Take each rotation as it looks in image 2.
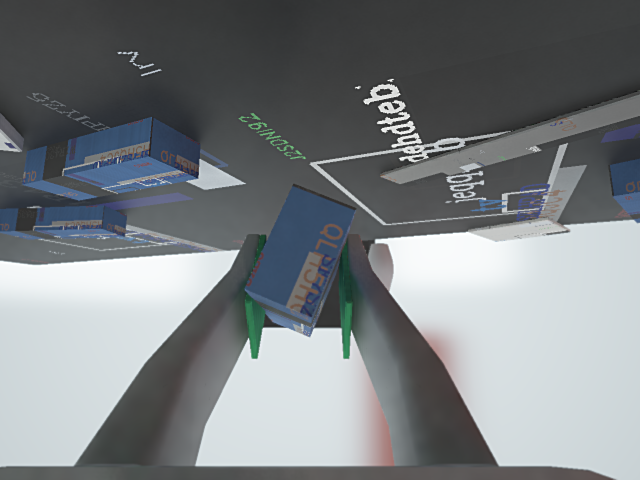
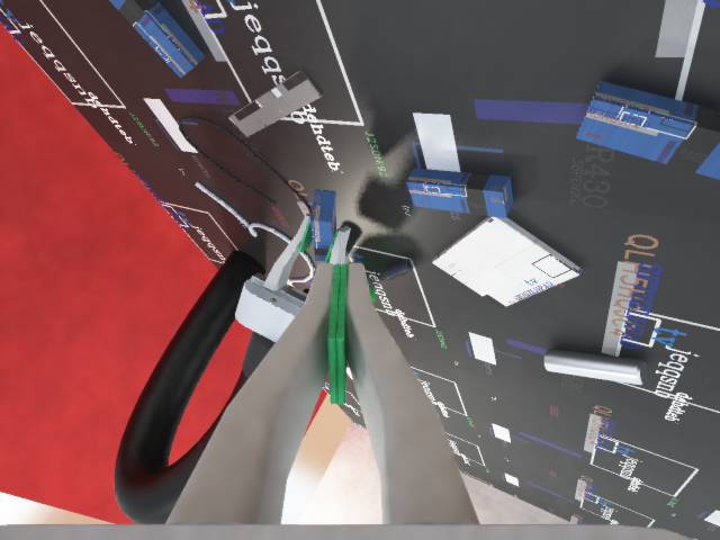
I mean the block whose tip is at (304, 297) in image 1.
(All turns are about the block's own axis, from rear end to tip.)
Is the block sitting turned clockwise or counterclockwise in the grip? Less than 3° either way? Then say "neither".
Counterclockwise
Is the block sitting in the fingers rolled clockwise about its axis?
No
